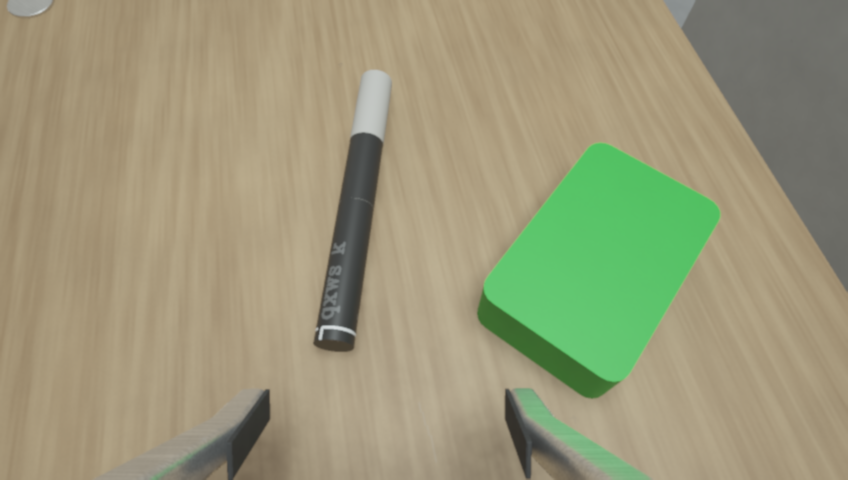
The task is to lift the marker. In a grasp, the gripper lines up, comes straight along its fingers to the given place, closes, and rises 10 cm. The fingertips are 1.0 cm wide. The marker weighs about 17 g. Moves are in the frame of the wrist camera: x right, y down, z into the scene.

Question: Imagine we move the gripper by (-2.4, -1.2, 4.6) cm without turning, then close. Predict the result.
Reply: It's held firmly, and lifts cleanly.

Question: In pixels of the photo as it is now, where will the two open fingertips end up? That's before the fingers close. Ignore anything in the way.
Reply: (242, 337) and (426, 337)

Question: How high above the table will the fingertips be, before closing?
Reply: 0.6 cm

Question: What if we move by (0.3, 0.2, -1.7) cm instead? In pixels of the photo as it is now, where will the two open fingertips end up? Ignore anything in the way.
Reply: (262, 430) and (523, 430)
